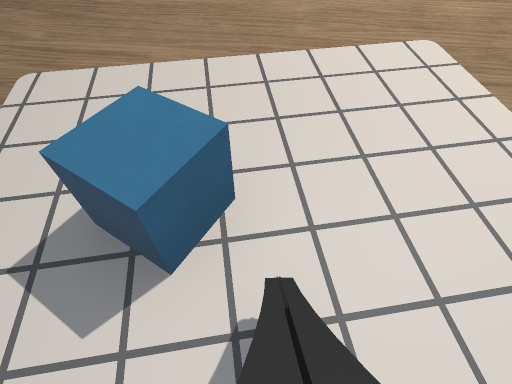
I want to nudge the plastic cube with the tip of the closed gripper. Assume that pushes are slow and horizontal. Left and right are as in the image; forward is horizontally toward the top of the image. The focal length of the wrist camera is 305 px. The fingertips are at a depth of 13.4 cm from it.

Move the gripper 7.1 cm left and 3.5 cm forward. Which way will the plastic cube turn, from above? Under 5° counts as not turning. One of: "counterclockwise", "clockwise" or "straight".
clockwise

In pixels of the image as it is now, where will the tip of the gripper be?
(136, 227)
